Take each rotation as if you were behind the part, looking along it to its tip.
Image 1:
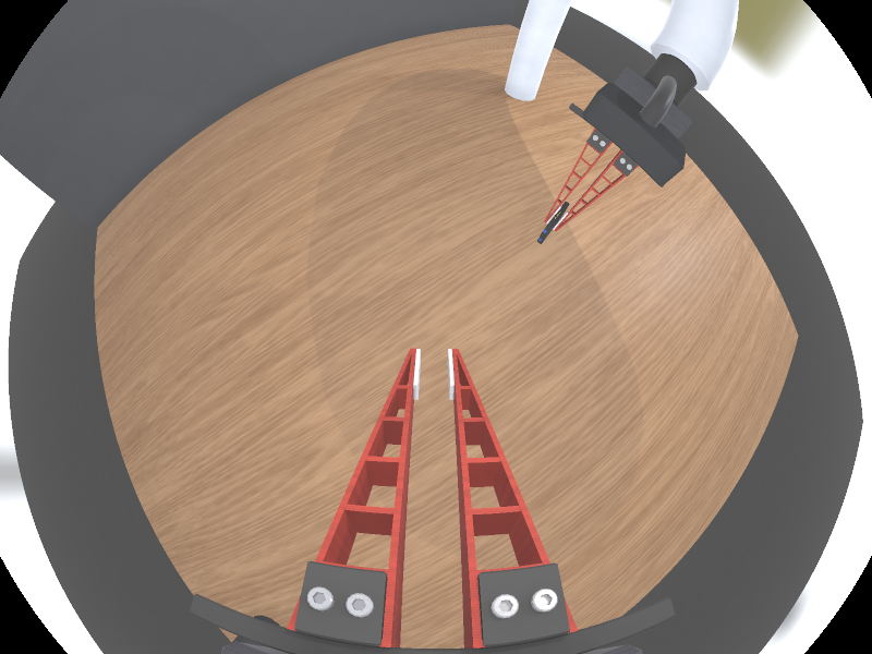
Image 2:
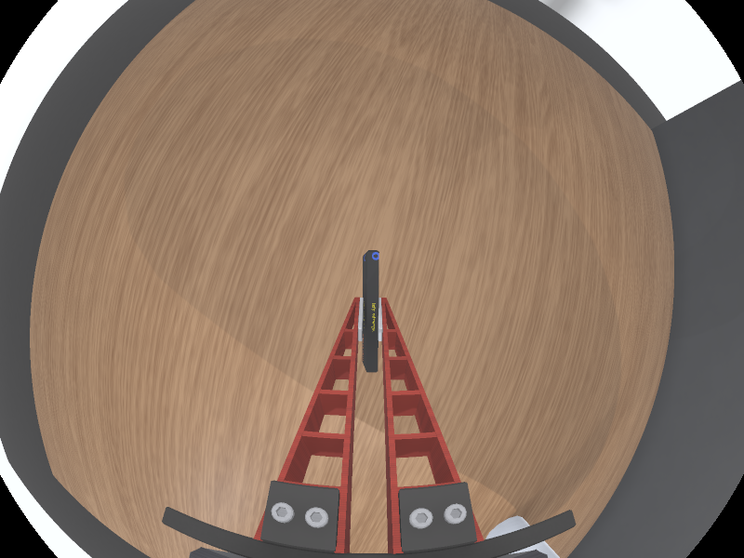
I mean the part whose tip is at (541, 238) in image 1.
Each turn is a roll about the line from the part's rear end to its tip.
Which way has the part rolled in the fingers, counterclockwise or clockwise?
clockwise

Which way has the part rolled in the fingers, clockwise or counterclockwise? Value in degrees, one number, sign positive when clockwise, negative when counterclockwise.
+8

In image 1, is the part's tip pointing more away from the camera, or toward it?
toward
